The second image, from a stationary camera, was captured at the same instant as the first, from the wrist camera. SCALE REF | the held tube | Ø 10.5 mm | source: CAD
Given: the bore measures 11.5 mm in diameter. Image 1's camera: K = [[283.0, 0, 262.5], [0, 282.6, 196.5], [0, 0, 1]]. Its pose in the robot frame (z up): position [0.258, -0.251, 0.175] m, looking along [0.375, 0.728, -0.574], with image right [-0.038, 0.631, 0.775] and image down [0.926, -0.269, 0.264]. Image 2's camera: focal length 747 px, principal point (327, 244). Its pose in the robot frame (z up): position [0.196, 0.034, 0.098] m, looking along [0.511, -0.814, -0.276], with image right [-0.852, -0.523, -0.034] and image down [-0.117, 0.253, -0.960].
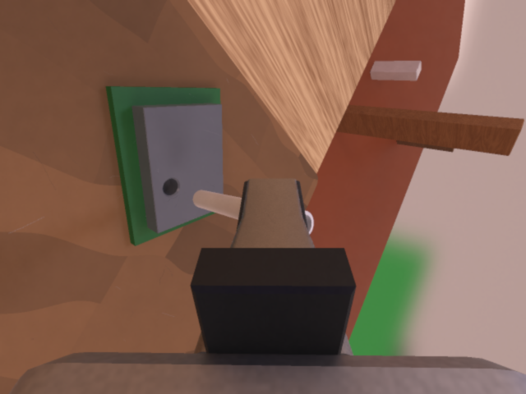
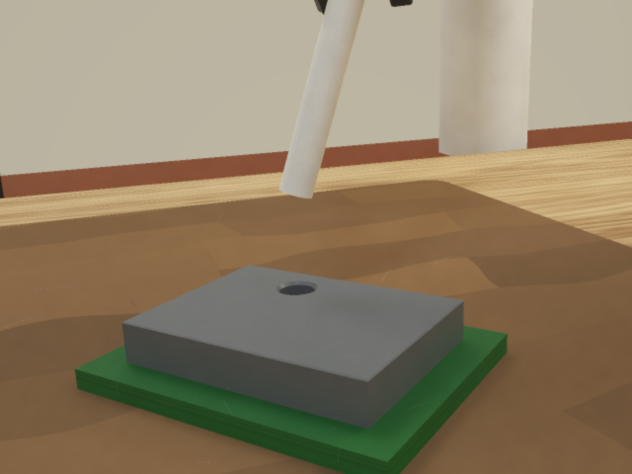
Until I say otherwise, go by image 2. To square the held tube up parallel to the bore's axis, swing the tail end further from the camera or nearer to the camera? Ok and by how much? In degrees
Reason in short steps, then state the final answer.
If it were straight, the held tube would be seen about 78° from end-on
It's seen about 81° from end-on
Its tail end leans 81 - 78 = 3° further from the camera, so its tip points nearer to the camera
Answer: Nearer, 3°
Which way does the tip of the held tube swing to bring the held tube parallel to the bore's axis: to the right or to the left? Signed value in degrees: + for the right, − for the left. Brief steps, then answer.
Tip at (295, 193)
50 mm back along its center line: (338, 30)
If it were straight, that would be at (287, 24)
The difference has a component of 51.0 px to the right
At about 3.43 px/mm, that's 51.0 / 3.43 = 14.9 mm
Its tail end leans asin(14.9 / 50) = 17° that way, so its tip points to the left
Answer: +17
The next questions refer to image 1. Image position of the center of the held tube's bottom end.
(201, 198)
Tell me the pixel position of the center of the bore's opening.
(171, 187)
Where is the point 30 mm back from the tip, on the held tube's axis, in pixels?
(227, 205)
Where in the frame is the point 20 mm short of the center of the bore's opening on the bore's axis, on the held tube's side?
(190, 195)
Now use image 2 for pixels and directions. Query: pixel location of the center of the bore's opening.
(296, 287)
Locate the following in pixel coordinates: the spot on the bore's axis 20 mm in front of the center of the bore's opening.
(294, 227)
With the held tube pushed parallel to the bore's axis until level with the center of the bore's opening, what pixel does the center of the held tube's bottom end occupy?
(299, 287)
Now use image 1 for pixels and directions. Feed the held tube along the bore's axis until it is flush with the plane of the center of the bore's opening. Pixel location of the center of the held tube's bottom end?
(170, 186)
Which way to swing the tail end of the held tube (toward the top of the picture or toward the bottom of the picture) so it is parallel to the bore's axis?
Down
